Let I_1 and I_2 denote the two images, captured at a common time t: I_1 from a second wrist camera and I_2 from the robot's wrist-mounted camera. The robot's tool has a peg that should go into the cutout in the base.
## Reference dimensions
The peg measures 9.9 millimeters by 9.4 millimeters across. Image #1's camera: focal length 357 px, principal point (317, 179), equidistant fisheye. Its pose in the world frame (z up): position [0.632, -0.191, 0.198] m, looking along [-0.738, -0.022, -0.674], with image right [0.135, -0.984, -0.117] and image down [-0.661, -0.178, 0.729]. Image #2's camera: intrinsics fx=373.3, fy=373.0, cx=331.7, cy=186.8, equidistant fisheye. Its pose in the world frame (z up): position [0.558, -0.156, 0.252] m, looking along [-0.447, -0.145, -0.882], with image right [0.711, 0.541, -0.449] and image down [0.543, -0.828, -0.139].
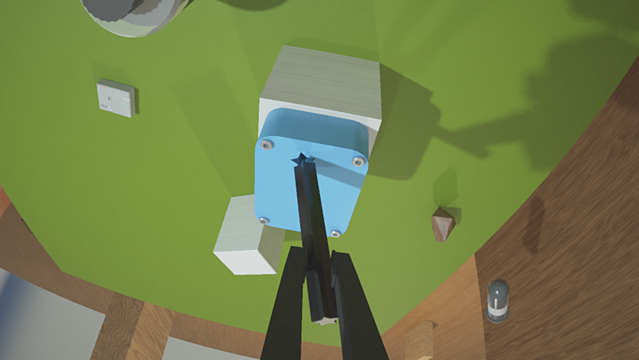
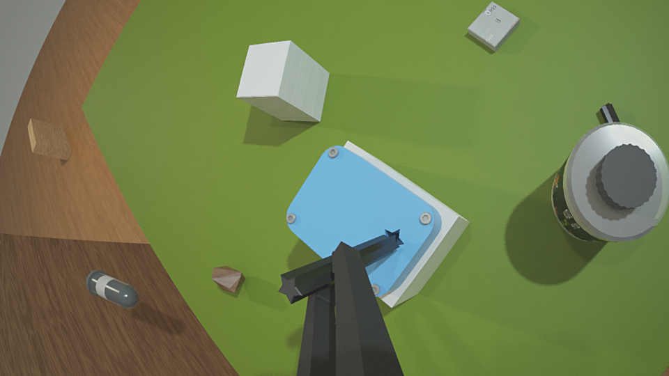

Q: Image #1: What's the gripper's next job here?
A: Tilt the peg's tail end 14° left, pivoting on its tip. Shift the peg 0.1 cm left and 0.1 cm away from the camera. Then slide it straight in.
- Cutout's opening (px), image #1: (303, 162)
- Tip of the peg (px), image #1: (304, 166)
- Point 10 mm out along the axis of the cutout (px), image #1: (300, 177)
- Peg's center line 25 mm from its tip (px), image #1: (310, 210)
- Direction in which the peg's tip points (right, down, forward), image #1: [-0.12, -0.74, 0.66]
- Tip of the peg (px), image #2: (390, 243)
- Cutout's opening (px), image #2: (392, 239)
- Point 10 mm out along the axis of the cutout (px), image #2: (385, 239)
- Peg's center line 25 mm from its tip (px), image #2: (364, 255)
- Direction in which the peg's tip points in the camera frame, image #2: [0.55, -0.07, 0.83]
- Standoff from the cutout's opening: 0.4 cm
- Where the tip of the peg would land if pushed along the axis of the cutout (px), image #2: (393, 243)
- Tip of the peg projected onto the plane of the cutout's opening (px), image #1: (306, 160)
